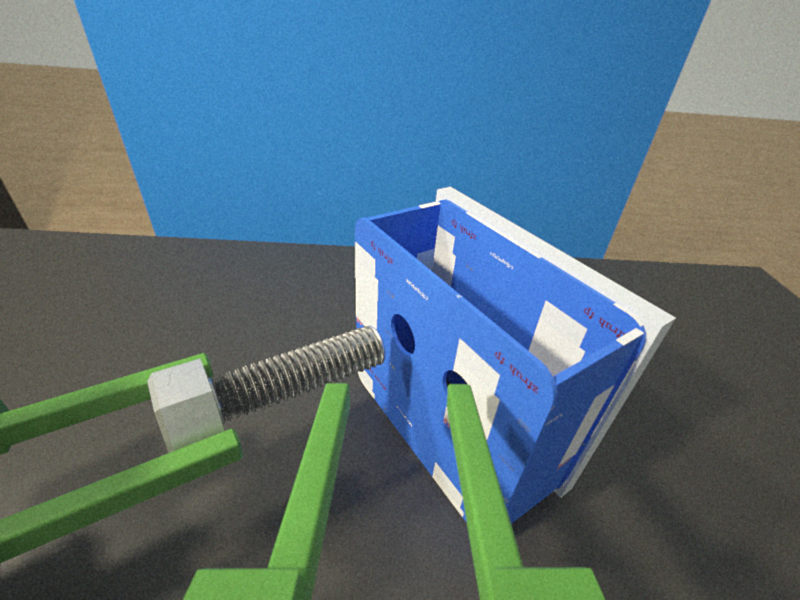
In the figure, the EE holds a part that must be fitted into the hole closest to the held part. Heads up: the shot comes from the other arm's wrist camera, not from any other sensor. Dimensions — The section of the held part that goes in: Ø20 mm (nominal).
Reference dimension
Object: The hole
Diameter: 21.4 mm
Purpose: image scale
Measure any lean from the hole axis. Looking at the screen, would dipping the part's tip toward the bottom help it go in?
No
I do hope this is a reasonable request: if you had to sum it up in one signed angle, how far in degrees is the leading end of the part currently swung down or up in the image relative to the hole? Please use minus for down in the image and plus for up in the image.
-2°
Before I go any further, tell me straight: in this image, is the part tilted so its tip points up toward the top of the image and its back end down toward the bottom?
No
